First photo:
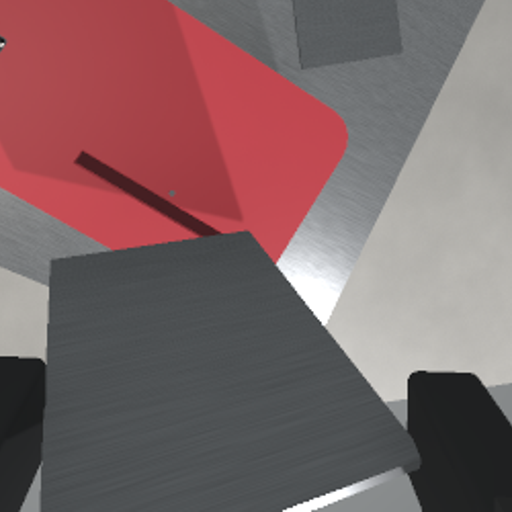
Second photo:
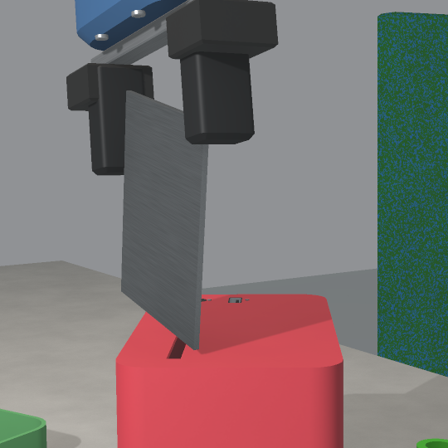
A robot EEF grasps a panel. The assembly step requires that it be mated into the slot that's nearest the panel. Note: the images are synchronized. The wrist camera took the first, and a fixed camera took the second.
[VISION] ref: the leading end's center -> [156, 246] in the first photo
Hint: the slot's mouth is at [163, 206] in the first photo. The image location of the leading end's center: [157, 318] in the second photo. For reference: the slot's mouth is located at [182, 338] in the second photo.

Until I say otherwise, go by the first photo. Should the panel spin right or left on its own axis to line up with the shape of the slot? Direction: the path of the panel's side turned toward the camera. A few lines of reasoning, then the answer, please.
Across its leading end, its midline runs from [52, 262] to [246, 233]
Matched to the slot, that would run from [70, 205] to [232, 282]
So it's rolled about 32° left
Answer: Right

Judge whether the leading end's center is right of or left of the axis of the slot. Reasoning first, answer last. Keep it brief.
Leading end at [156, 246], slot at [163, 206]
Gap along the axis ≈ 8.3 mm
Pushed straight in, it lands at [156, 234]
Its miss has a component of 7.7 px left
Scale that way ≈ 2.96 px/mm
Offset = 7.7 / 2.96 = 2.6 mm
Answer: Left

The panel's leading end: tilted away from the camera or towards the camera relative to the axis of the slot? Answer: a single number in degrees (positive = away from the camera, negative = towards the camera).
-2

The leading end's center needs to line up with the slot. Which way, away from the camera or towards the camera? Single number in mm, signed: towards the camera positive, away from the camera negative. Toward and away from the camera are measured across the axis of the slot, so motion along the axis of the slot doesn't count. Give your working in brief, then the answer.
The first photo: leading end at [156, 246], slot at [163, 206]
The second photo: leading end at [157, 318], slot at [182, 338]
Let g be the gap along the axis, d the offset away from the first photo's camera, and s the offset to the right in the first photo
s ≈ -2.6 mm
In the first photo it looks 11.9 mm out along the axis: 0.39 g + 0.92 d + 0.02 s = 11.9
In the second photo it looks 7.5 mm out along the axis: 0.98 g - 0.11 d - 0.19 s = 7.5
Solving: g = 8.2 mm, d = 9.5 mm
Answer: 9.5
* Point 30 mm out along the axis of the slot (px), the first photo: [165, 251]
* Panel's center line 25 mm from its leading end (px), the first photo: [174, 294]
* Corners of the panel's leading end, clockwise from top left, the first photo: [52, 259], [246, 230], [246, 236], [52, 265]
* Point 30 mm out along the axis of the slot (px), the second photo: [181, 261]
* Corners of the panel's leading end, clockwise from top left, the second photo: [121, 292], [126, 291], [198, 349], [192, 349]
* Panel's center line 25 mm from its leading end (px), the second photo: [159, 257]
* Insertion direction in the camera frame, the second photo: [0.01, 1.00, 0.08]
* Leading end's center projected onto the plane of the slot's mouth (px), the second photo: [157, 339]
